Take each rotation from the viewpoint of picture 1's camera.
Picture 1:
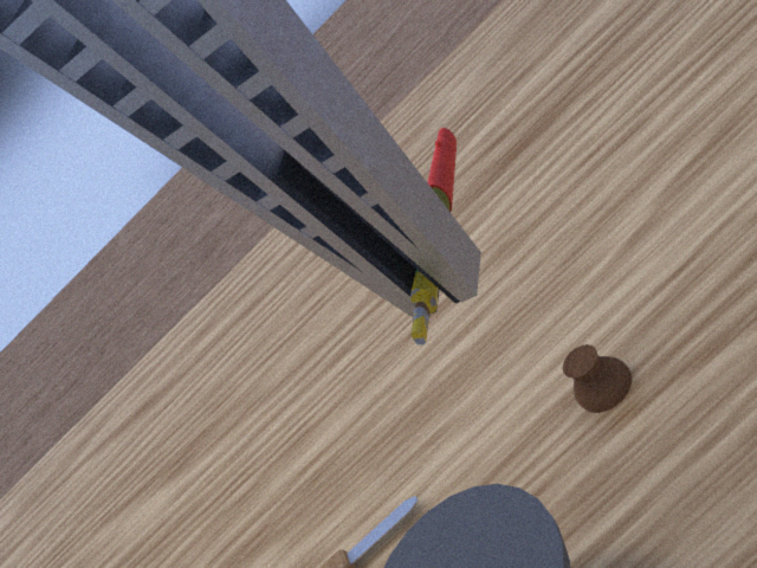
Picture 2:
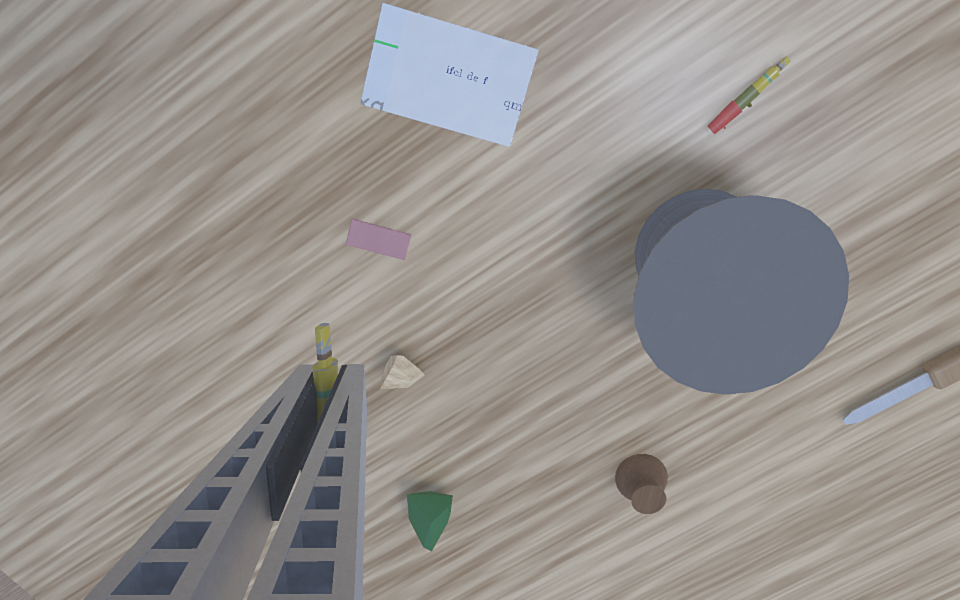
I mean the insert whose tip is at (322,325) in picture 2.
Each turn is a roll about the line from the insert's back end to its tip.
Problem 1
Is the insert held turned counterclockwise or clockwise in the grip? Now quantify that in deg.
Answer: clockwise, 19.2°
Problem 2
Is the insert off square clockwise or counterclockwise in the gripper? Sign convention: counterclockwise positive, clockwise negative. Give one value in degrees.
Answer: -19.2
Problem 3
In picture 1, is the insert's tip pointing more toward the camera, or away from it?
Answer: toward
